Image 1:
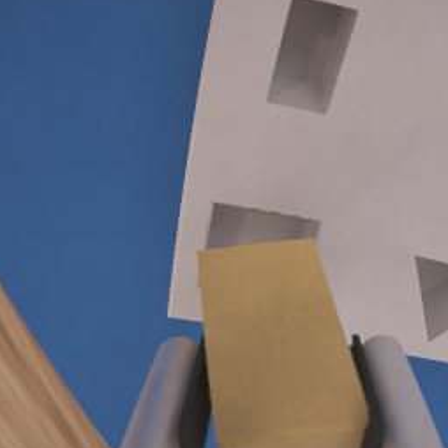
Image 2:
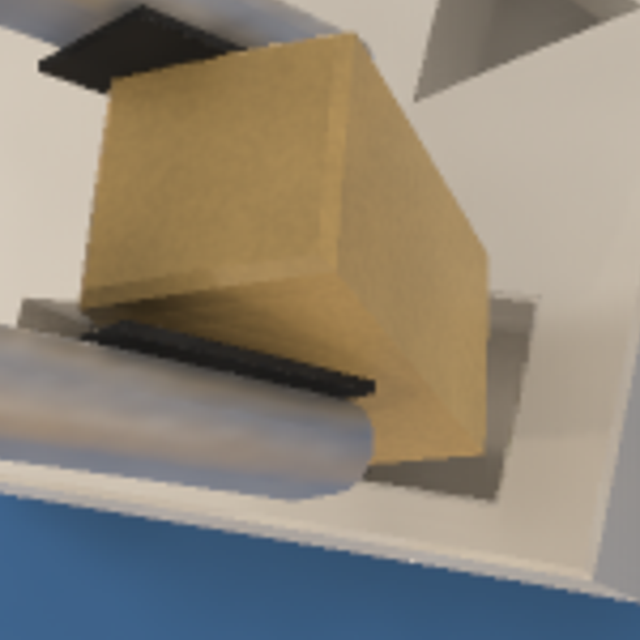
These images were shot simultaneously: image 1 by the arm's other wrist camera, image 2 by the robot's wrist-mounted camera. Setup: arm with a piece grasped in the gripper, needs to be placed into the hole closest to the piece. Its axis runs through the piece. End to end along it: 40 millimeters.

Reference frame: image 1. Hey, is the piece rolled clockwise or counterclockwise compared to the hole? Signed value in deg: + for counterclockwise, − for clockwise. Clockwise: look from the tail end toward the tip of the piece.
13
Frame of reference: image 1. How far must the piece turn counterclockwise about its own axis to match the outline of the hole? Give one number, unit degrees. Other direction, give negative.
-13
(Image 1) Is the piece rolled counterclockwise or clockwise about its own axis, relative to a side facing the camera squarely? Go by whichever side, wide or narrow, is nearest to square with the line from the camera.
clockwise
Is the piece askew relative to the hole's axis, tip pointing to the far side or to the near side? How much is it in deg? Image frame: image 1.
near side, 1 degree
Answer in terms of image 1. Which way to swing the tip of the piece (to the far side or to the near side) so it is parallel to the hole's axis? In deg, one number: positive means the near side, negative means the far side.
-1
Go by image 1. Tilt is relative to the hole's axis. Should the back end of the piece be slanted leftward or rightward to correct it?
It should be slanted leftward.
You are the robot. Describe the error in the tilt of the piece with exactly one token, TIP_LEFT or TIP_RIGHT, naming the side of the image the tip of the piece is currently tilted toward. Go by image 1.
TIP_LEFT
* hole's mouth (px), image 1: [257, 255]
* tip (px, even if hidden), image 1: [256, 283]
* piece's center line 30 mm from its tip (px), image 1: [282, 414]
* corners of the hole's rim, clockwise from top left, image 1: [213, 204], [321, 223], [295, 301], [199, 286]
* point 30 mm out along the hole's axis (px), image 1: [253, 369]
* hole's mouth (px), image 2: [418, 386]
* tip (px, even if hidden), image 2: [387, 367]
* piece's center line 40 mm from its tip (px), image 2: [211, 162]
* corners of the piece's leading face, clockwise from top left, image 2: [305, 292], [481, 271], [477, 448], [293, 465]
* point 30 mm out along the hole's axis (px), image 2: [295, 308]
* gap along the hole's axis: 8.6 mm
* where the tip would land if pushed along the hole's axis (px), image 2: [418, 386]
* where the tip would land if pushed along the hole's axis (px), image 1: [257, 255]
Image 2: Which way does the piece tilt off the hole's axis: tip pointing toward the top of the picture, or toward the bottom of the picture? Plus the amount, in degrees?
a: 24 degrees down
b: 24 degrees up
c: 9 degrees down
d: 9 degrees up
c
